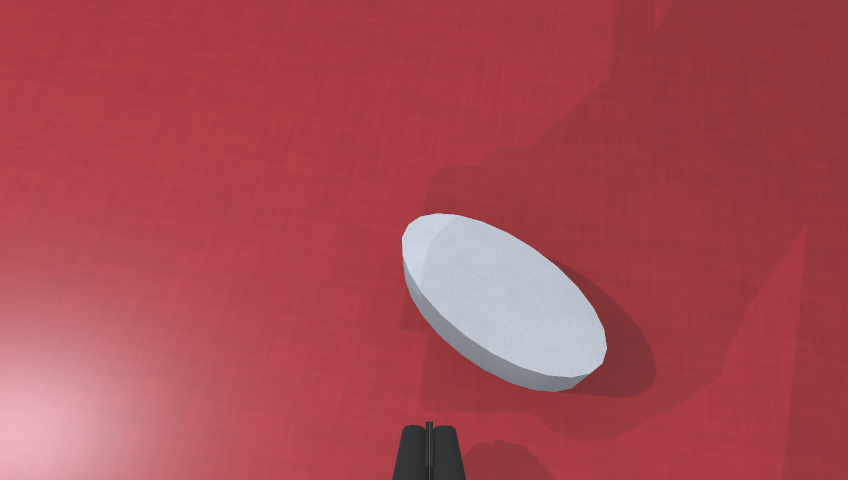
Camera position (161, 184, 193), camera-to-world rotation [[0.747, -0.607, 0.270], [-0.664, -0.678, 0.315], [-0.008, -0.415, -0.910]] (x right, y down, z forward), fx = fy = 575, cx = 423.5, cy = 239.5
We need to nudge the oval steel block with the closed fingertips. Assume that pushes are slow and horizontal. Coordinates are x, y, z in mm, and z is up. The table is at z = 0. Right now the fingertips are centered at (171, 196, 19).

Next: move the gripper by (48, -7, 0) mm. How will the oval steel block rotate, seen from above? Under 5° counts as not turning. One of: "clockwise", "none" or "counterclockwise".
counterclockwise
